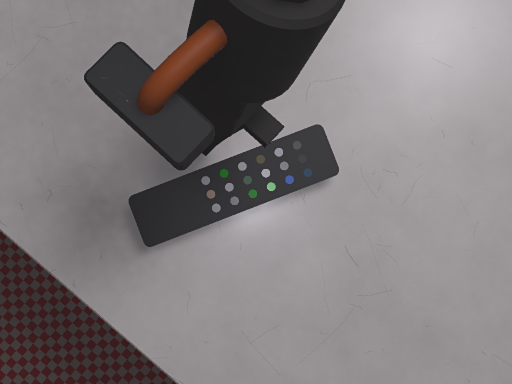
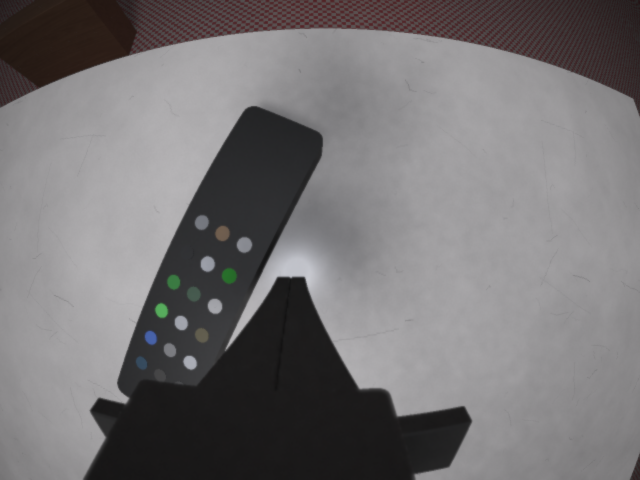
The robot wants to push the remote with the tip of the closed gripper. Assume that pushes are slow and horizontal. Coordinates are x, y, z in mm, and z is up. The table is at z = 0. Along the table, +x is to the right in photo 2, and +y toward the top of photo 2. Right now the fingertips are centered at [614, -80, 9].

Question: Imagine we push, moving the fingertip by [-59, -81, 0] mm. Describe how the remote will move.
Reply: It slides along with almost no turn.
